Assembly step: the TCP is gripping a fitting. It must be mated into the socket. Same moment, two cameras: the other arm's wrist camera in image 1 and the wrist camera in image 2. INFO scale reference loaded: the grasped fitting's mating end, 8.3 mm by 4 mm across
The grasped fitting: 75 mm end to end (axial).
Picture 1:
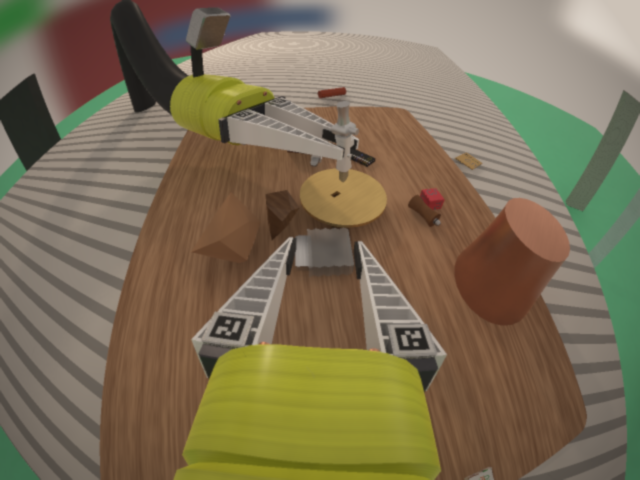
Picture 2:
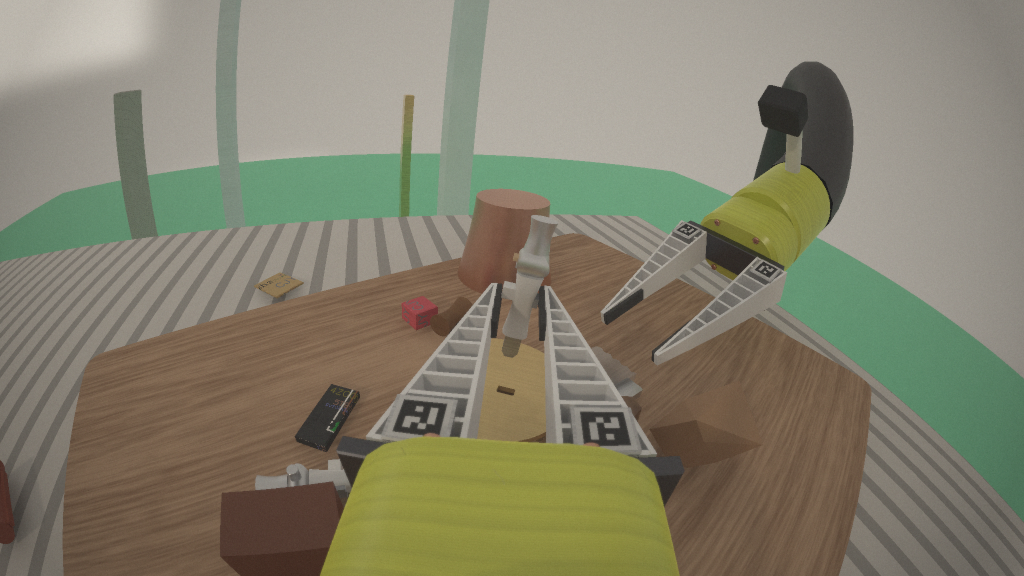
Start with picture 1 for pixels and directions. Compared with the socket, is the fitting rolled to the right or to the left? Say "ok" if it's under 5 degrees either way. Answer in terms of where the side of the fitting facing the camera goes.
Right
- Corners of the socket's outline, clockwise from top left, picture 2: (498, 385), (515, 389), (513, 395), (495, 391)
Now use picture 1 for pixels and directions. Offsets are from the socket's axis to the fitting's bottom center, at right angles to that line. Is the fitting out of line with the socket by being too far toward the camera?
Yes
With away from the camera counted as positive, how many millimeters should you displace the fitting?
2.5 mm
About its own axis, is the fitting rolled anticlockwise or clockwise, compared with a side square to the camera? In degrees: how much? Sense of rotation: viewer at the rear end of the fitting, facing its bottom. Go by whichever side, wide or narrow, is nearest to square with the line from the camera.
Hard to tell from this view: probably between 43 degrees clockwise and 2 degrees clockwise. I'd look again from closer, or from another side.
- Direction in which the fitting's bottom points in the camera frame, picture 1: [0.06, 0.59, 0.81]
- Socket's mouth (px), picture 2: (505, 390)
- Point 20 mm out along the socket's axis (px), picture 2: (509, 361)
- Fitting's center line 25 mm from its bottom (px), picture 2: (519, 316)
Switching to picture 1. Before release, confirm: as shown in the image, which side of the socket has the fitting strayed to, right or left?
Right
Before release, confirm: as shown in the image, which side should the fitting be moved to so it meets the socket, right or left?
Left
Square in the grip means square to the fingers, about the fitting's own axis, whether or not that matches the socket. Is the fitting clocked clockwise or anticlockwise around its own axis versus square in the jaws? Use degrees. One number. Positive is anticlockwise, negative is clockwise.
-2
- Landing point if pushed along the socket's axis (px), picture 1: (342, 196)
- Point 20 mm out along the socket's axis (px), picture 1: (336, 177)
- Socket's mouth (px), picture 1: (335, 194)
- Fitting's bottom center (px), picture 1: (343, 180)
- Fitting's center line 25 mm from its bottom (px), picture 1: (343, 158)
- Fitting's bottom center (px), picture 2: (508, 355)
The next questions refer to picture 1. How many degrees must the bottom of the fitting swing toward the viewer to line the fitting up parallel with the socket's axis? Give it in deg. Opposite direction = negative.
5
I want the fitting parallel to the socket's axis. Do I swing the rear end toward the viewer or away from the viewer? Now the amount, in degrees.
5 degrees away
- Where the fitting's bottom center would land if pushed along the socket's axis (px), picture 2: (504, 382)
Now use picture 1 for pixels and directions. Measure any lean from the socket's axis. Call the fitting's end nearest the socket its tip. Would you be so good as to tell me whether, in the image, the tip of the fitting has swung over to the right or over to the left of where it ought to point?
It has swung 4° over to the right.
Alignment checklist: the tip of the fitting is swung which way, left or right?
right
